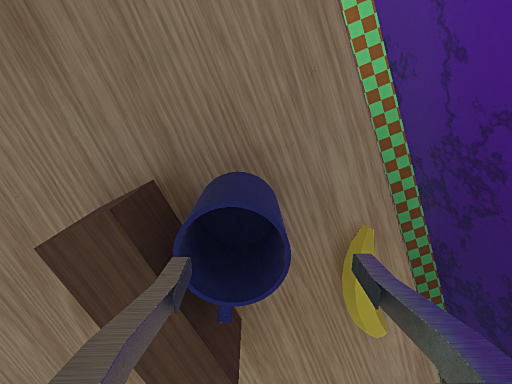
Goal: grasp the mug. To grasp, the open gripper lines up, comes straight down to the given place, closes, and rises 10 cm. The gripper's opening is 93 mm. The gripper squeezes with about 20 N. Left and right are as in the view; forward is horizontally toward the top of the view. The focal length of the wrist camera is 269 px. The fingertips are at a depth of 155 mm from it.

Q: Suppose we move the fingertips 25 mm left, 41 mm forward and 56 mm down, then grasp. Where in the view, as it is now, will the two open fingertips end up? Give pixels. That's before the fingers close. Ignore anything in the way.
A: (169, 174) and (296, 172)

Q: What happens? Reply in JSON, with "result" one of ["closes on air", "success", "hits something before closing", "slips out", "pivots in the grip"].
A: {"result": "closes on air"}
